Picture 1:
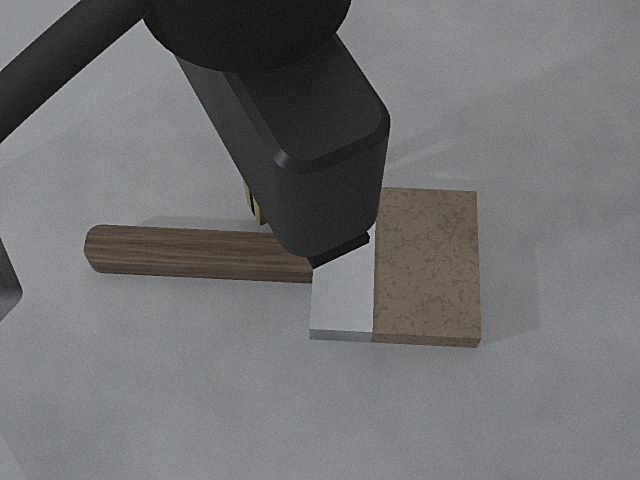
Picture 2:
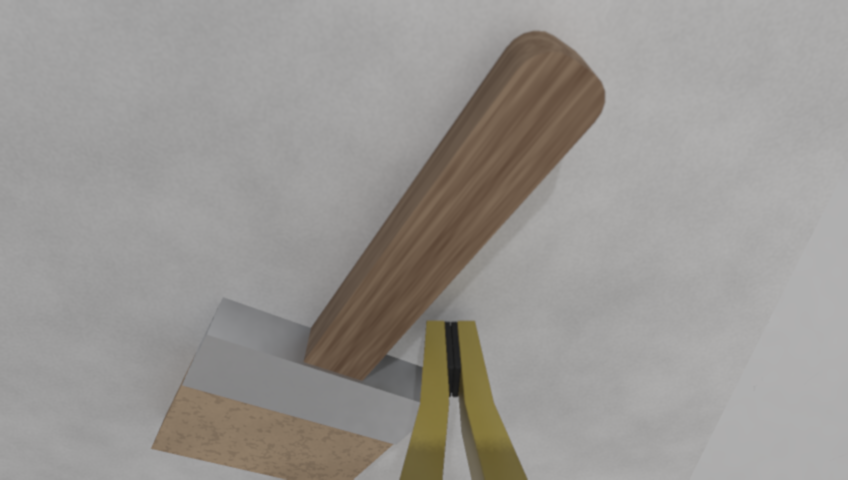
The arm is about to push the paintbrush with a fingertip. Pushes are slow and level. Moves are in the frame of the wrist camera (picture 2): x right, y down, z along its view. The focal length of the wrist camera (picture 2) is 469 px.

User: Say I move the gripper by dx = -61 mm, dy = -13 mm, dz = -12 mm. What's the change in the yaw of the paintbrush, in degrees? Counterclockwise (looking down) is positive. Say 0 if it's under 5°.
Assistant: 40

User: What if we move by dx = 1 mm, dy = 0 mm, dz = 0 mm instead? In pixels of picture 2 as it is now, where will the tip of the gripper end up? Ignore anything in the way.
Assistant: [454, 336]
